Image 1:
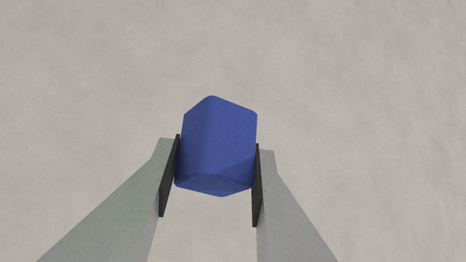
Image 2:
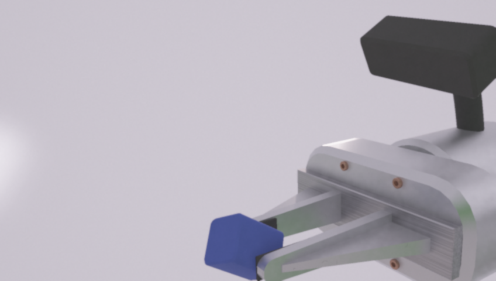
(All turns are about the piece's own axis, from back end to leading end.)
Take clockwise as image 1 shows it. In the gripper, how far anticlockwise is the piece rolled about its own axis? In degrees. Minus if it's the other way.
-28
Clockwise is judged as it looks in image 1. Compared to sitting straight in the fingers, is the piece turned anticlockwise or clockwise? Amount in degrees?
28° clockwise
